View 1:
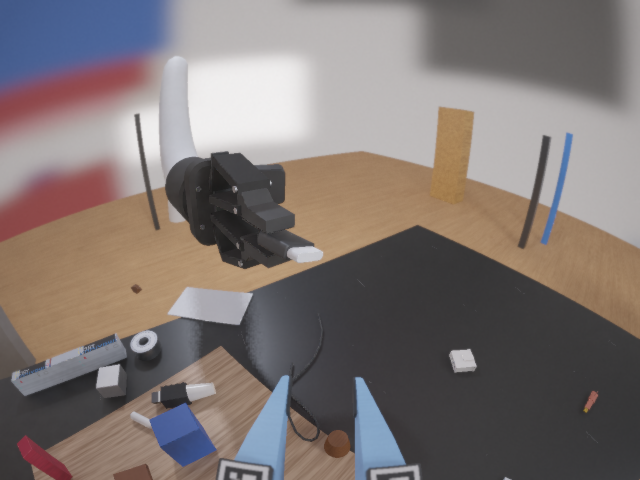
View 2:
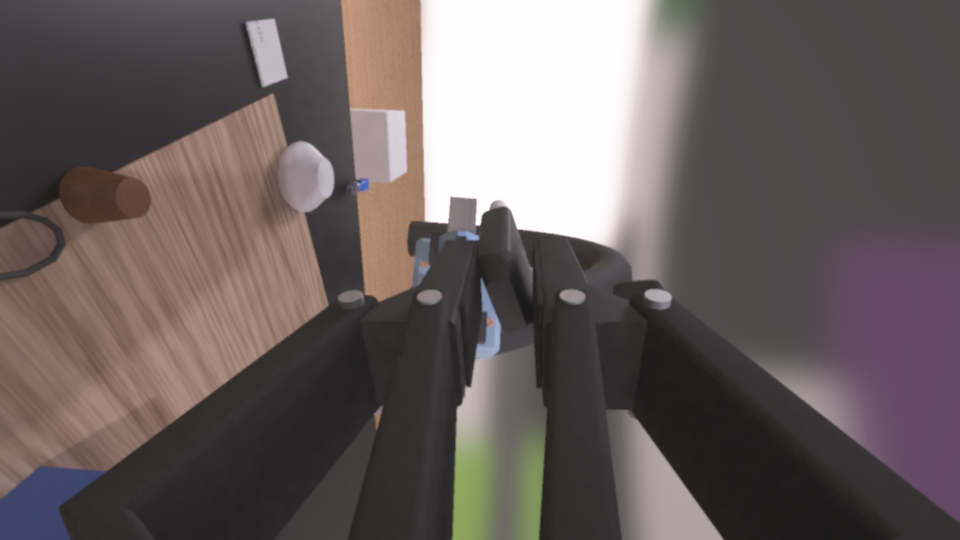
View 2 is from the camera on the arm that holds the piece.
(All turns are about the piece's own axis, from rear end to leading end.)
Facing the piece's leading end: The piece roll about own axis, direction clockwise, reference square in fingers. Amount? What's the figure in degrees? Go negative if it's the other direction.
15.5

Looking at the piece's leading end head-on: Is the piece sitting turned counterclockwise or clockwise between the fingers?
clockwise

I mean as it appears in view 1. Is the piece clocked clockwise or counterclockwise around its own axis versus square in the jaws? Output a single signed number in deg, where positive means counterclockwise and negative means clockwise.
-15.5
